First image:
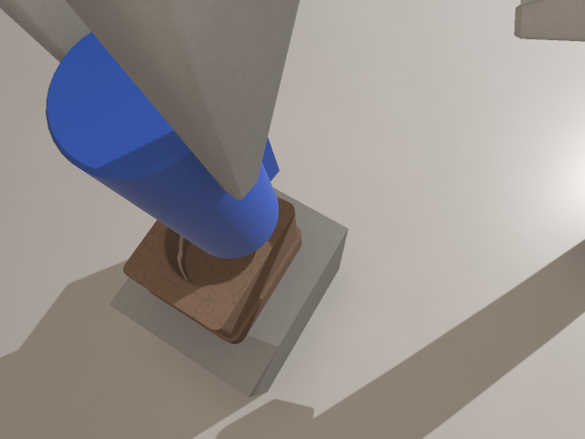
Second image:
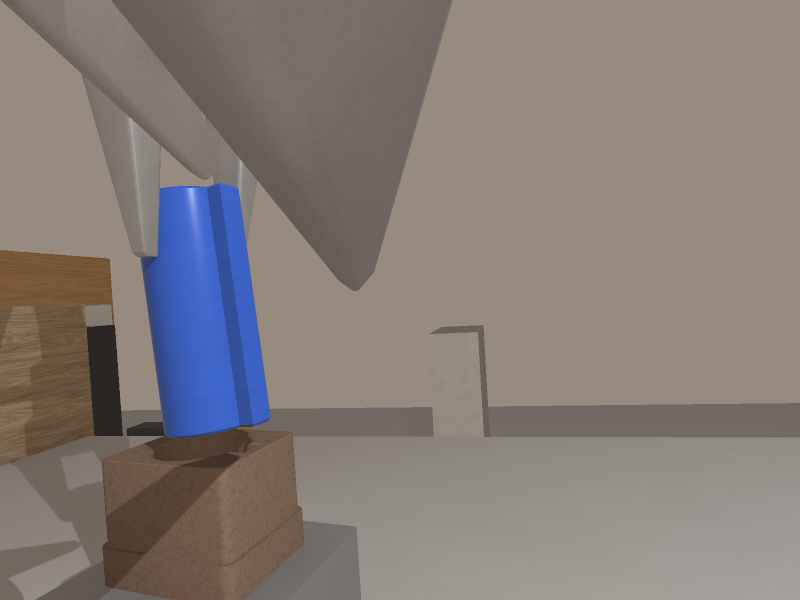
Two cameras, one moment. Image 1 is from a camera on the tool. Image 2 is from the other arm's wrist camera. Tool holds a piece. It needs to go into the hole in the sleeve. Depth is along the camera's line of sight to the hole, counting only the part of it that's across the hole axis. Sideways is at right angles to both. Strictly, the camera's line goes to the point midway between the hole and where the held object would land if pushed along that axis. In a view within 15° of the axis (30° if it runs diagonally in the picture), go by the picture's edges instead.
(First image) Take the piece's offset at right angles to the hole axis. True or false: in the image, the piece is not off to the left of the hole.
True
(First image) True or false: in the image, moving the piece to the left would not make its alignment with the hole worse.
True
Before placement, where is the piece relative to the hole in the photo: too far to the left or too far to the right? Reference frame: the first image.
It's too far to the right.
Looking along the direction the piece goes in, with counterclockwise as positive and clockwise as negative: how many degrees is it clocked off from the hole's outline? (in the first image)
-6.6°
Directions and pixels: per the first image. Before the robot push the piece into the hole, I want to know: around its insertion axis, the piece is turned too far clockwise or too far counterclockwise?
Too far clockwise
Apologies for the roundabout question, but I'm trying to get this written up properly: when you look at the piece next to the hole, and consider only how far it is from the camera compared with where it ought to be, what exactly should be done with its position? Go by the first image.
Move it closer to the camera
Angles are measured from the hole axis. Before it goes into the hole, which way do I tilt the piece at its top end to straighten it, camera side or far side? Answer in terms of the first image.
Far side
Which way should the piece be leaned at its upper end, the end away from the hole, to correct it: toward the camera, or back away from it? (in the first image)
Back away from it
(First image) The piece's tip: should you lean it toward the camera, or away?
toward
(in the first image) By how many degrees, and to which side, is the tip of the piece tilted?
4.8° to the right
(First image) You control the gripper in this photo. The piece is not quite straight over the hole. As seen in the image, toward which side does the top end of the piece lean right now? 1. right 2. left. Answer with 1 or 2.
2
